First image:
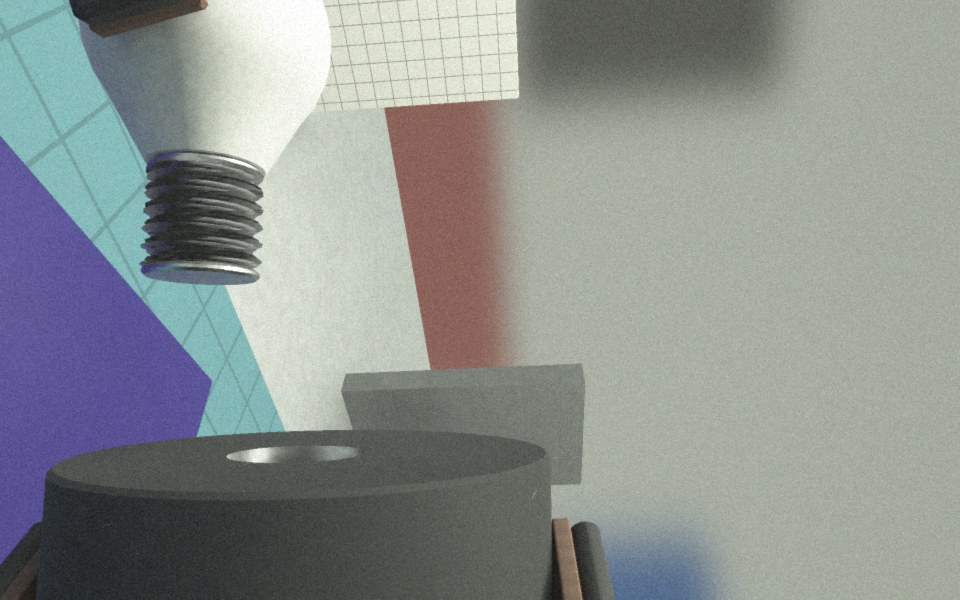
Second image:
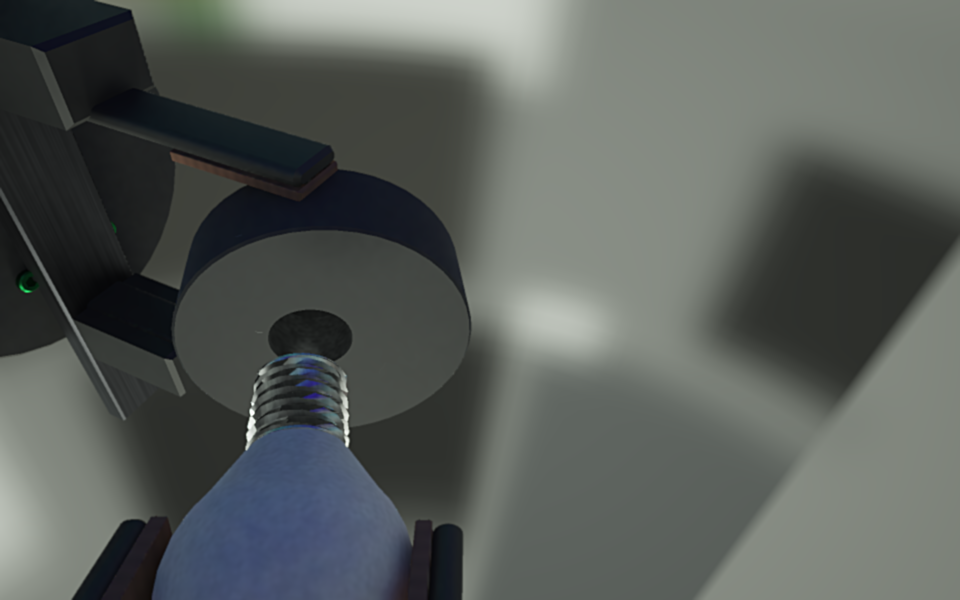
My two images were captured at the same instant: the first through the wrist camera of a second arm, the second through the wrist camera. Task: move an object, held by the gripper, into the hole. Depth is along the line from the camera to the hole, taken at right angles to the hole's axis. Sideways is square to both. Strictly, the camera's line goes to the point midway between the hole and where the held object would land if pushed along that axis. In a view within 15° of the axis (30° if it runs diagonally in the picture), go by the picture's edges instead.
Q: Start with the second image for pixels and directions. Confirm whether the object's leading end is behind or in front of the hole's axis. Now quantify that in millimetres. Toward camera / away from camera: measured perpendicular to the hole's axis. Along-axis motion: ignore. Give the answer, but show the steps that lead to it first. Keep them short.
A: The second image: leading end at (301, 380), hole at (311, 339)
The first image: leading end at (202, 278), hole at (298, 453)
Let g be the gap along the axis, d the offset away from the second image's camera, and s the offset to the right in the second image
s ≈ -1.1 mm
In the second image it looks 5.5 mm out along the axis: 0.72 g + 0.69 d + 0.01 s = 5.5
In the first image it looks 18.4 mm out along the axis: 0.99 g - 0.05 d + 0.11 s = 18.4
Solving: g = 18.2 mm, d = -11.0 mm
Answer: in front, 11.0 mm
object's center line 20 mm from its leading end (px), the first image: (210, 97)
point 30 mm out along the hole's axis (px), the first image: (307, 168)
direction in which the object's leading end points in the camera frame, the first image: [0.00, 0.99, -0.11]
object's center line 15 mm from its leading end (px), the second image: (296, 481)
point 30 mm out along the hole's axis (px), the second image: (306, 505)
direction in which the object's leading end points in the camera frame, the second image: [-0.17, -0.68, 0.72]
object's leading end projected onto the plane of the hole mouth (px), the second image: (305, 289)
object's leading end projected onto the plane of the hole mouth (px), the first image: (193, 452)
